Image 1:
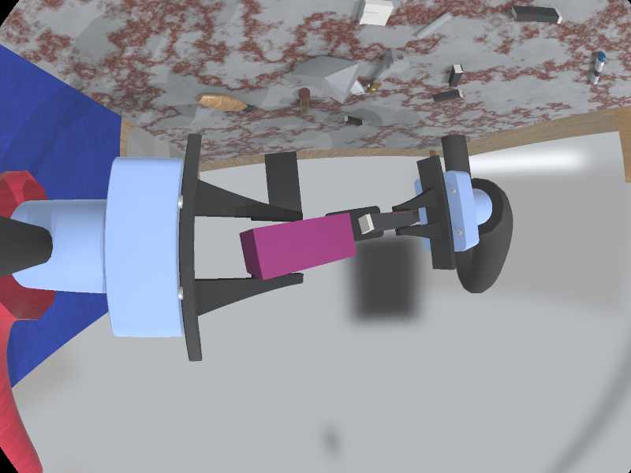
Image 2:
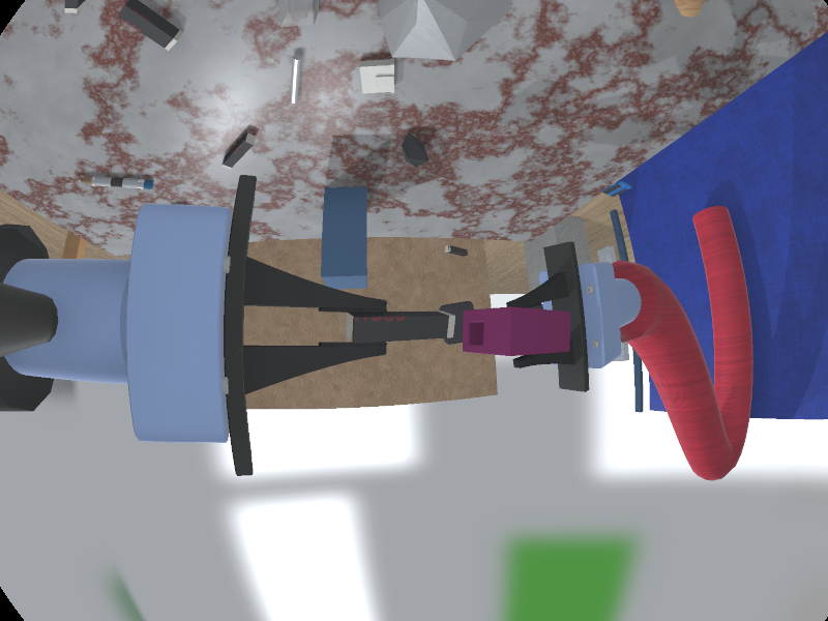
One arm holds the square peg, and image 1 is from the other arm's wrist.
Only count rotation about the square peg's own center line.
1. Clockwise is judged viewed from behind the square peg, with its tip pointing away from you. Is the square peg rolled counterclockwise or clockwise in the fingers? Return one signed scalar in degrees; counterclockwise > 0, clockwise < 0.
-13.3

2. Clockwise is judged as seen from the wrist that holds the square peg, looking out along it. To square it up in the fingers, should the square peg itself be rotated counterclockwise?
yes

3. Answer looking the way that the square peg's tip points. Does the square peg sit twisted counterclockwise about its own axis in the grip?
no

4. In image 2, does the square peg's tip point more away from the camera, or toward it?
away
